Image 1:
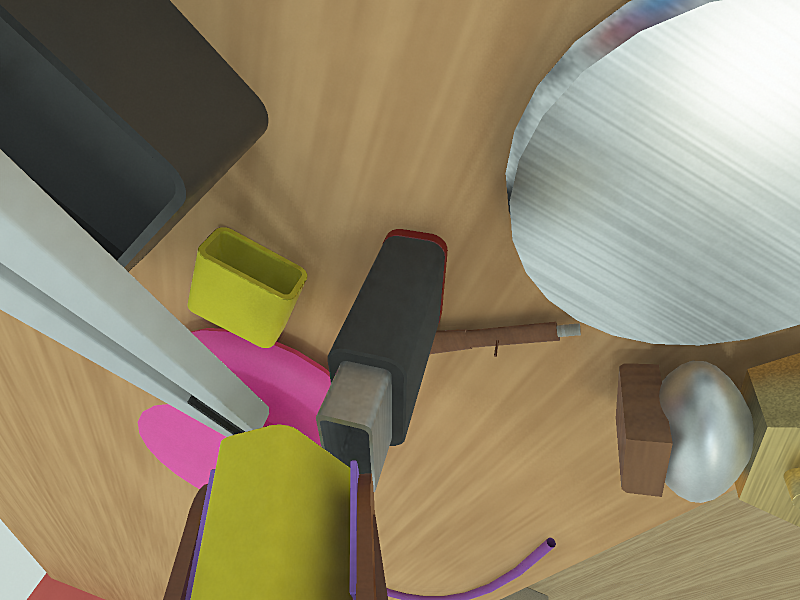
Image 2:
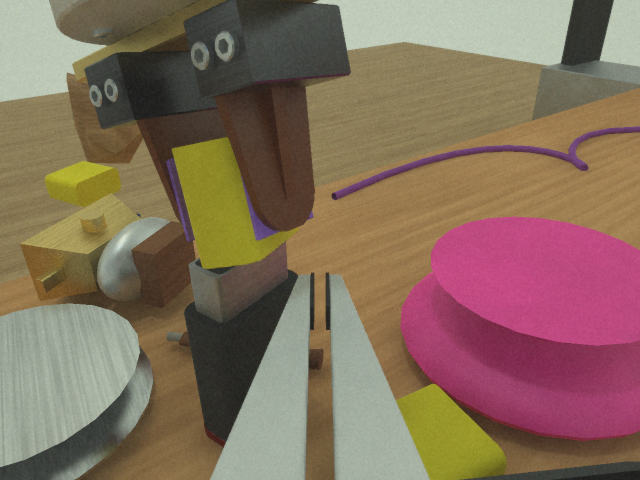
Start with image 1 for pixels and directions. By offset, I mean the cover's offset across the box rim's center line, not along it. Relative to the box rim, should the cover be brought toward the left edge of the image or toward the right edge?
It should be brought toward the right edge.
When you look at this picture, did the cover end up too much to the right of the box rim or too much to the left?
left
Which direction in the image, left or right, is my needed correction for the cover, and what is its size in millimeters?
Right, 10.7 mm
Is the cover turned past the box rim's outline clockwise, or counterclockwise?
counterclockwise
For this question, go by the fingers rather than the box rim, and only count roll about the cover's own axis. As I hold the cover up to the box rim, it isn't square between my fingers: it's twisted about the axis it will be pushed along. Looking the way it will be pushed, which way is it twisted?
Counterclockwise
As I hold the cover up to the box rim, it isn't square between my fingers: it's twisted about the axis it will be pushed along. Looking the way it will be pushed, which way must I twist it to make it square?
Clockwise
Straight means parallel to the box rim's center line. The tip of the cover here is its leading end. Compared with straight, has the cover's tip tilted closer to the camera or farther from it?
Closer to the camera.
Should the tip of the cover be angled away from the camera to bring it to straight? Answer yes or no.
yes
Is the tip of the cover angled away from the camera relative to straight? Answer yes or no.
no
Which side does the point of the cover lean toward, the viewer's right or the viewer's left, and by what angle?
The viewer's left, 20°
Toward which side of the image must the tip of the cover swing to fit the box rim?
Right
